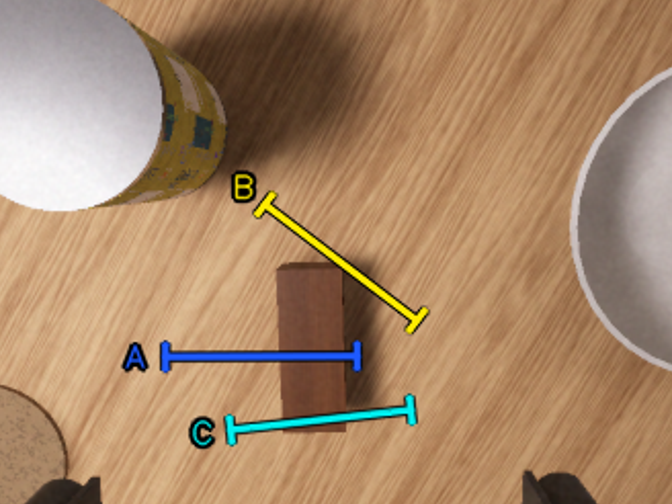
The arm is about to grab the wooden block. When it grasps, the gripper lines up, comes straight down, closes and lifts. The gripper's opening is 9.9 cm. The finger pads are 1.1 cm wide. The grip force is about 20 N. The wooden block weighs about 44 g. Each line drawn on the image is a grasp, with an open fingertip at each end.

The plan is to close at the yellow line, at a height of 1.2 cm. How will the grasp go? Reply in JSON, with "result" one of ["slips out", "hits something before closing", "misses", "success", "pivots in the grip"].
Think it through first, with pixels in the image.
Open fingertips: [265, 204] and [416, 320]
Way in: clear.
The fingers overlap it by 1.5 cm from their tips.
They meet a corner or a slope.
That's too steep for friction to hold.
Answer: {"result": "slips out"}
